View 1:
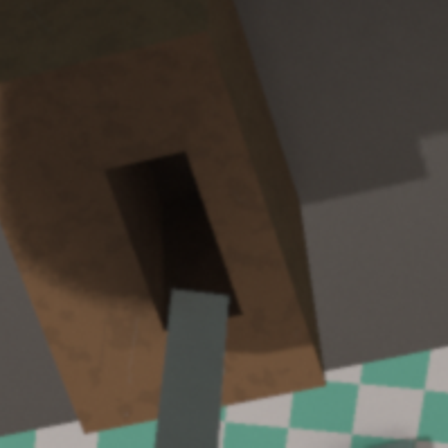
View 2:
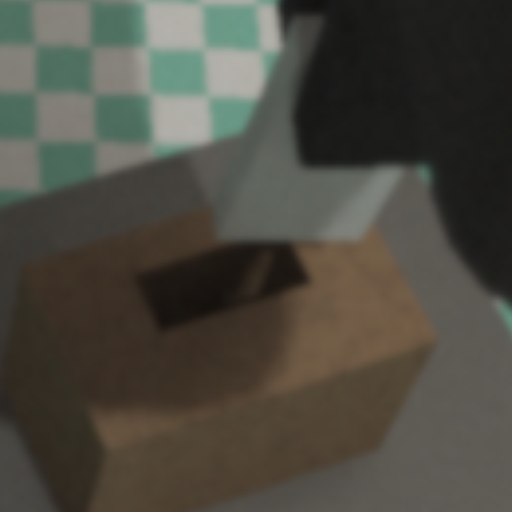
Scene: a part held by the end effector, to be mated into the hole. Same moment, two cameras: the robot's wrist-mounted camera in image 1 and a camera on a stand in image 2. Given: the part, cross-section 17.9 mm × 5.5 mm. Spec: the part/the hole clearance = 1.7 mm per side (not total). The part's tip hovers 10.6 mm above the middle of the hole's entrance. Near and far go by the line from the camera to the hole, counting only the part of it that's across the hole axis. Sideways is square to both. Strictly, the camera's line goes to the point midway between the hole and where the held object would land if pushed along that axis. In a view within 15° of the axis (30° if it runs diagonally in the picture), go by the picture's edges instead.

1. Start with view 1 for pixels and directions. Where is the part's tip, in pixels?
(196, 362)

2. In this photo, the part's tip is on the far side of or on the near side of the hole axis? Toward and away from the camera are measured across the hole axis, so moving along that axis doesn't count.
far side

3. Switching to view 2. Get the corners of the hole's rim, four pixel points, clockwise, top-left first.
(132, 274), (283, 226), (313, 283), (160, 332)

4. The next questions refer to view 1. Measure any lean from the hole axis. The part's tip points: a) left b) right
b

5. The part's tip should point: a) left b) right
a

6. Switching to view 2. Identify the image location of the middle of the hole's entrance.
(222, 278)

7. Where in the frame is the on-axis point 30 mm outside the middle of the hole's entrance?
(266, 152)

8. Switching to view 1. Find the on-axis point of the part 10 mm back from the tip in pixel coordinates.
(189, 437)

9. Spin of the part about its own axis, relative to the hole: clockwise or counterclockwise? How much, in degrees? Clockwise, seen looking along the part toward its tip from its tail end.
clockwise, 19°

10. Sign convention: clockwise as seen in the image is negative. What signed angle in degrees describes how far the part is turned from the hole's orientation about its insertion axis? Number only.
-19

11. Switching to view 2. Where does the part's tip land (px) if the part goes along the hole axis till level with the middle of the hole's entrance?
(269, 262)

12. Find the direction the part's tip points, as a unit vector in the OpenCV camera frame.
[-0.04, 0.41, 0.91]

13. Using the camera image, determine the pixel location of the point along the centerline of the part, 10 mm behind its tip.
(305, 184)

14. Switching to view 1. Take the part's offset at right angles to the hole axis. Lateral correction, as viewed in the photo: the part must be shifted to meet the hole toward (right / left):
Left

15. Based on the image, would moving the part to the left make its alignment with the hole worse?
No

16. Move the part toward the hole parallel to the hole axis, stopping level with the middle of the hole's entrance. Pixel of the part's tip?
(193, 293)

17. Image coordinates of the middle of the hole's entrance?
(174, 243)

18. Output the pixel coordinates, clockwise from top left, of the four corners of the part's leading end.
(172, 287), (228, 294), (219, 435), (166, 428)

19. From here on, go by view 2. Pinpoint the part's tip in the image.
(285, 220)

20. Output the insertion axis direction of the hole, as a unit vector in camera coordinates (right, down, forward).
[-0.02, 0.49, 0.87]
